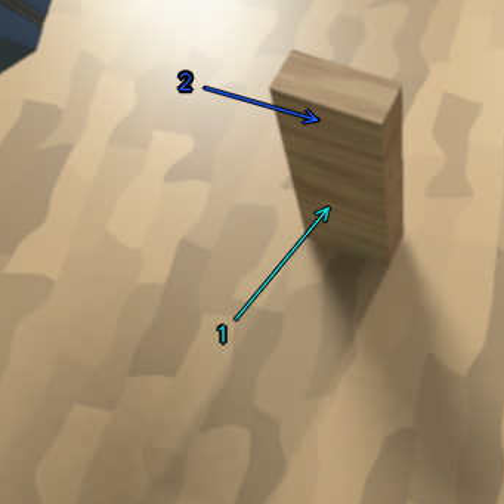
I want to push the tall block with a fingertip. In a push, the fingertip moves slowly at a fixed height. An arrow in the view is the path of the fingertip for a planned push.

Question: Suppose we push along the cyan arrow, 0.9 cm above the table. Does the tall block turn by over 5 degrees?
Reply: Yes.
